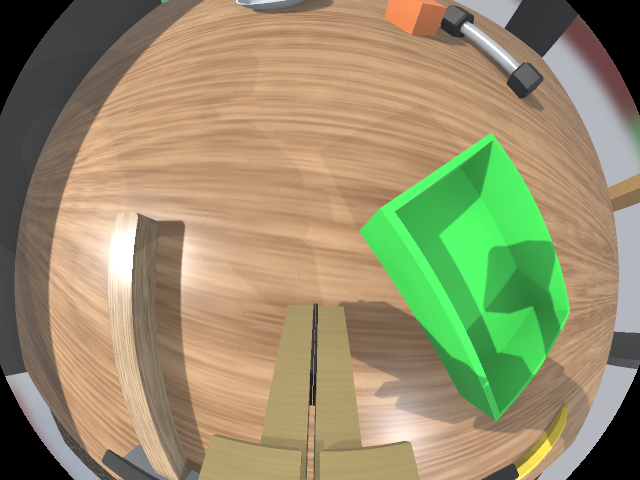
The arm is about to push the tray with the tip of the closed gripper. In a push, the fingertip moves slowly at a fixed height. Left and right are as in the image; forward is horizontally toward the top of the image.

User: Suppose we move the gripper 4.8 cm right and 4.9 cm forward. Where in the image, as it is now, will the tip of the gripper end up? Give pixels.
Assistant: (411, 218)

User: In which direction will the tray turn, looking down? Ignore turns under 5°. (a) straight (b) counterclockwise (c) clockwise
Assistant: c

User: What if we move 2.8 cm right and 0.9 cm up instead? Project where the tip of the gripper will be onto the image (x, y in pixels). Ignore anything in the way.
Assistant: (380, 326)
